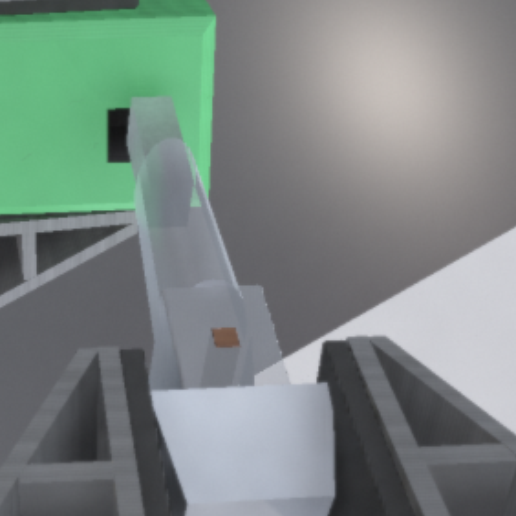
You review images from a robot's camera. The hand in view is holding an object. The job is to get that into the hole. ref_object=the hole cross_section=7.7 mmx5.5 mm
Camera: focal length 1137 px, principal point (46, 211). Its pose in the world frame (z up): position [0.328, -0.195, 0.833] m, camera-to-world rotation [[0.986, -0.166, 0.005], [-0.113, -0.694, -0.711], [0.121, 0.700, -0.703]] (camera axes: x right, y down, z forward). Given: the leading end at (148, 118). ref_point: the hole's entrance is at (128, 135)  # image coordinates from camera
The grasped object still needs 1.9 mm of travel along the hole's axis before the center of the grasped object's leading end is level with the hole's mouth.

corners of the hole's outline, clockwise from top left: (107, 108), (149, 107), (149, 161), (107, 163)
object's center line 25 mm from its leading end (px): (181, 257)
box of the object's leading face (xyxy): [126, 94, 171, 140]
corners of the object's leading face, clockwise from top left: (130, 96), (171, 94), (165, 139), (126, 140)
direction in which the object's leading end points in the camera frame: [-0.08, -0.68, 0.72]
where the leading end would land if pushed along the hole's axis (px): (146, 112)
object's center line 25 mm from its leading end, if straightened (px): (176, 199)
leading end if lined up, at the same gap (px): (129, 140)
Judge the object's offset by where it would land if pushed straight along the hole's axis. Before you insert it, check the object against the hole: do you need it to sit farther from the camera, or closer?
Farther
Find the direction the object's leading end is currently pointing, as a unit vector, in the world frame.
[0.04, -0.03, -1.00]
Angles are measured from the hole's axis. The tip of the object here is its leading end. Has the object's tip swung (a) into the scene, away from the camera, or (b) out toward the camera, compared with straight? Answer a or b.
b
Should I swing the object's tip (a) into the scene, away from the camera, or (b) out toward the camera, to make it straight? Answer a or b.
a
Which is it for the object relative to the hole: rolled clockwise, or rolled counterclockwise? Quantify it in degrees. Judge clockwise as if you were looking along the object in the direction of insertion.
2° clockwise
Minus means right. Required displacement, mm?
3.2 mm
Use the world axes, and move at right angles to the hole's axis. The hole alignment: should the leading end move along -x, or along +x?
-x
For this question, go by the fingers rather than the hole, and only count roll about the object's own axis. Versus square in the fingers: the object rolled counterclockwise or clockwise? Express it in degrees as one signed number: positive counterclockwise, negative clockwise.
-2
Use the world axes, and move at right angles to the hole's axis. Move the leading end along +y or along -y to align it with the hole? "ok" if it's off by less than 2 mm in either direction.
-y
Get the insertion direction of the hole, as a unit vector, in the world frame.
[0.04, -0.34, -0.94]
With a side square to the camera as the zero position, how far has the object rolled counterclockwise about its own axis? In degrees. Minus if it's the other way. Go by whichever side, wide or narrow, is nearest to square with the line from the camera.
-15
